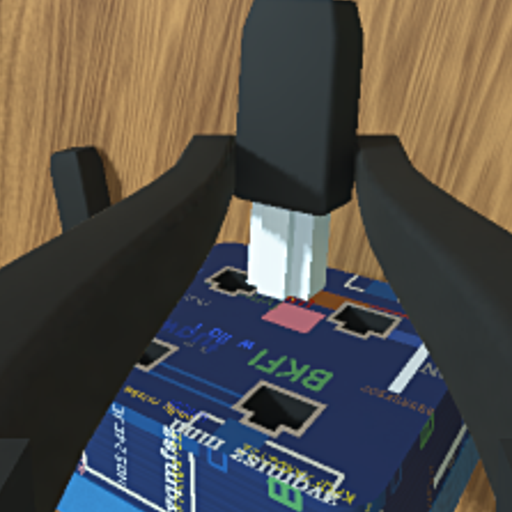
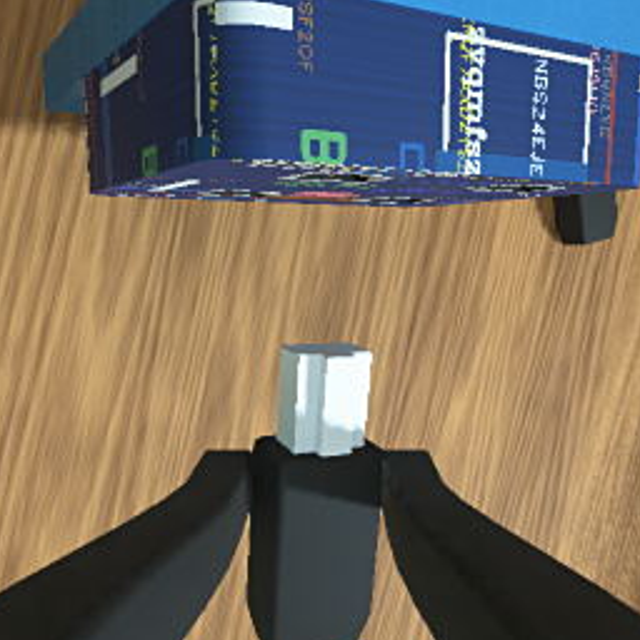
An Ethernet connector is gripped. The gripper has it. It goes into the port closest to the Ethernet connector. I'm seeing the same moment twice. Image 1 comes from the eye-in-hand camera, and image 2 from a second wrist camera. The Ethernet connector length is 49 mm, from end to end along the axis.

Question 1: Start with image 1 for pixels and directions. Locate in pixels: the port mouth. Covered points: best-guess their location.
[279, 407]
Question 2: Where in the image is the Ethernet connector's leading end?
[286, 286]
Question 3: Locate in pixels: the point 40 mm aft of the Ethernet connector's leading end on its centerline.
[302, 52]
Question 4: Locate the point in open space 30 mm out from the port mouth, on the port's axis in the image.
[277, 250]
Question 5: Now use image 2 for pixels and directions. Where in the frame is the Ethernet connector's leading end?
[326, 347]
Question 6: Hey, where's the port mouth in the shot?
[336, 178]
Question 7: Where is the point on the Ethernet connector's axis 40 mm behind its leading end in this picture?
[309, 589]
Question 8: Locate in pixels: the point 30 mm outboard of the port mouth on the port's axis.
[336, 381]
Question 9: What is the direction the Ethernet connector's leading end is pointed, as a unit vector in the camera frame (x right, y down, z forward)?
[0.07, -0.97, -0.25]
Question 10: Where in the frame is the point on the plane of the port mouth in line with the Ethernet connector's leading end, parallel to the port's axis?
[326, 176]
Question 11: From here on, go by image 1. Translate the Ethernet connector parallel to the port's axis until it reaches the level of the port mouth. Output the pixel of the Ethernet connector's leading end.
[287, 415]
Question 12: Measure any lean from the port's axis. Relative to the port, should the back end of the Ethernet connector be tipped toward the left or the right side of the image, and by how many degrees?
Toward the left side, 4 degrees
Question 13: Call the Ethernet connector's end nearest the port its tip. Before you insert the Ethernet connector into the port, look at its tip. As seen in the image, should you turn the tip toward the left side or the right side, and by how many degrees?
The right side, 4 degrees
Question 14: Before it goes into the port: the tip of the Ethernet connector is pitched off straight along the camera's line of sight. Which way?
Toward the lens
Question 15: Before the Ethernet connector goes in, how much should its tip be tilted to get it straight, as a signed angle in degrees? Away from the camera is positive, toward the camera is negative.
+5°
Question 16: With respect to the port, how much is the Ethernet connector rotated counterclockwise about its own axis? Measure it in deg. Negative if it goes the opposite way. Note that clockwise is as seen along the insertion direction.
4
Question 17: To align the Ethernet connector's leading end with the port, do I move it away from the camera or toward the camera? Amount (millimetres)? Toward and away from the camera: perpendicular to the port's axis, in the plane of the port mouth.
away, 2.4 mm
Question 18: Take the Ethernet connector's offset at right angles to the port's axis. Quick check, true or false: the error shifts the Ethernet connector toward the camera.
True
